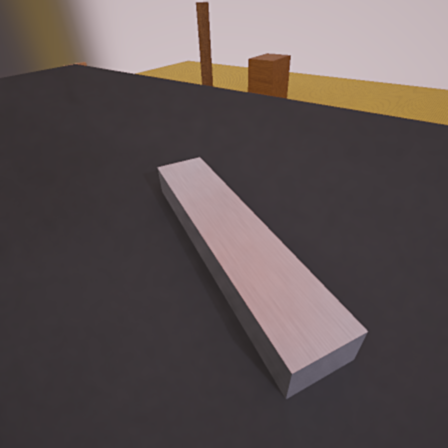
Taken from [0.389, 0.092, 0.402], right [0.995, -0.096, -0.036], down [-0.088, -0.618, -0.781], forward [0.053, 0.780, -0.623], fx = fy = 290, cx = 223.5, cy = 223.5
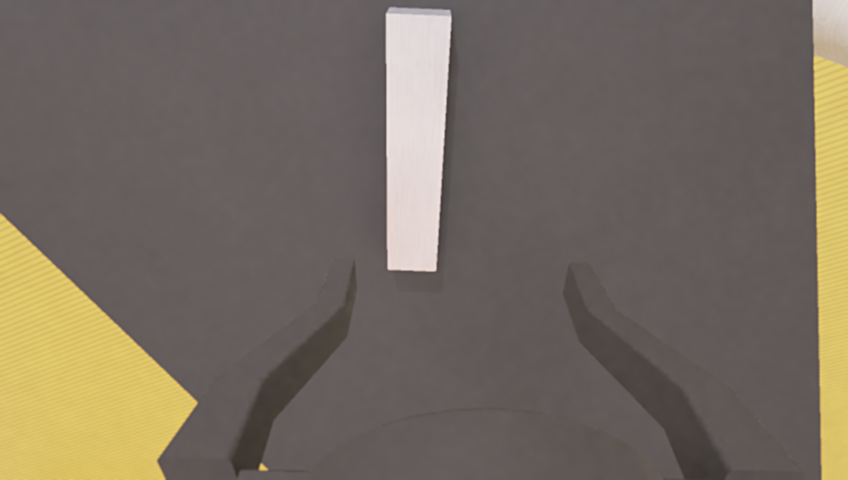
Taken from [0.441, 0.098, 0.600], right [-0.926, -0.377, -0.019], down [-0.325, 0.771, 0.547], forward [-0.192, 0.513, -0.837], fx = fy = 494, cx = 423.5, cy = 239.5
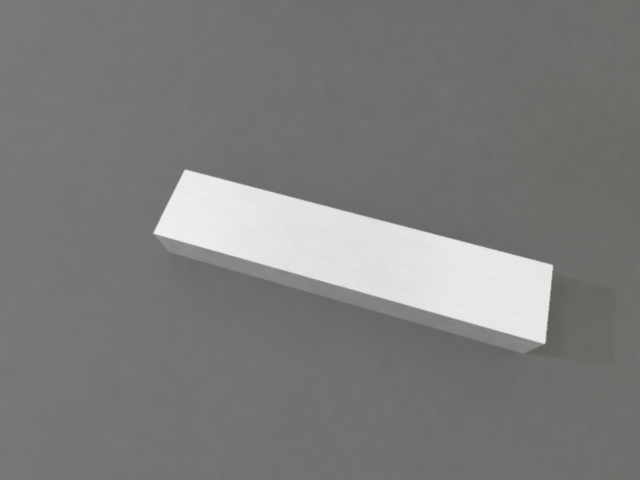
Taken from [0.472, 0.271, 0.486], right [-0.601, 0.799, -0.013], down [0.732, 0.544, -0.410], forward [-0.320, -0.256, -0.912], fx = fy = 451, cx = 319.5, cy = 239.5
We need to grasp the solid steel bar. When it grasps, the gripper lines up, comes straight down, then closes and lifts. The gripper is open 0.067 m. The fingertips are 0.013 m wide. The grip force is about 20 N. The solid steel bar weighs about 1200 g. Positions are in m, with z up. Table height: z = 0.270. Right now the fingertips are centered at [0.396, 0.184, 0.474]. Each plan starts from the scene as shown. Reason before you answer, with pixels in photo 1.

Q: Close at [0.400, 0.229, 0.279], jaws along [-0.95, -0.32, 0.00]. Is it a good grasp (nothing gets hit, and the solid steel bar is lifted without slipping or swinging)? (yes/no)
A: Open fingertips: [177, 257] and [273, 225]
Their height above the table: 0.009 m
Way in: clear.
The fingers overlap it by 0.014 m from their tips.
Width at the pads: 0.037 m
Once gripped, the pads press on it head-on.
Weight: about 1200 g
Center of mass: [227, 236], 0.002 m horizontally from the middle of where it's gripped
The pads can hold that.
Answer: yes

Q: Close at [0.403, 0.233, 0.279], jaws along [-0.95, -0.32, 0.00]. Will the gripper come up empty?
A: Open fingertips: [182, 252] and [276, 222]
Their height above the table: 0.009 m
Way in: clear.
The fingers overlap it by 0.014 m from their tips.
Width at the pads: 0.036 m
Once gripped, the pads press on it head-on.
Weight: about 1200 g
Center of mass: [227, 236], 0.001 m horizontally from the middle of where it's gripped
The pads can hold that.
Answer: No.

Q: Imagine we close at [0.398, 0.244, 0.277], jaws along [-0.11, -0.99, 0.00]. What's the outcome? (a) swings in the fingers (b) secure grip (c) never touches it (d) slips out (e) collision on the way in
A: Open fingertips: [222, 264] and [224, 200]
Their height above the table: 0.007 m
Way in: a finger hits the solid steel bar at [233, 252].
Answer: e

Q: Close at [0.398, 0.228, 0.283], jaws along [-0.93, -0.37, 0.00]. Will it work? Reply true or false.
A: Open fingertips: [175, 256] and [270, 221]
Their height above the table: 0.013 m
Way in: clear.
The fingers overlap it by 0.010 m from their tips.
Width at the pads: 0.036 m
Once gripped, the pads press on it head-on.
Weight: about 1200 g
Center of mass: [227, 236], 0.002 m horizontally from the middle of where it's gripped
The pads can hold that.
Answer: true

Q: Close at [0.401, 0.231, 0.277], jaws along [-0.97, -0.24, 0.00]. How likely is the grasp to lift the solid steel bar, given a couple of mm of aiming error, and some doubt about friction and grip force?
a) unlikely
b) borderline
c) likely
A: Open fingertips: [178, 253] and [276, 228]
Their height above the table: 0.007 m
Way in: clear.
The fingers overlap it by 0.016 m from their tips.
Width at the pads: 0.038 m
Once gripped, the pads press on it about 5° from head-on.
Weight: about 1200 g
Center of mass: [227, 236], 0.001 m horizontally from the middle of where it's gripped
The pads can hold that.
Answer: c
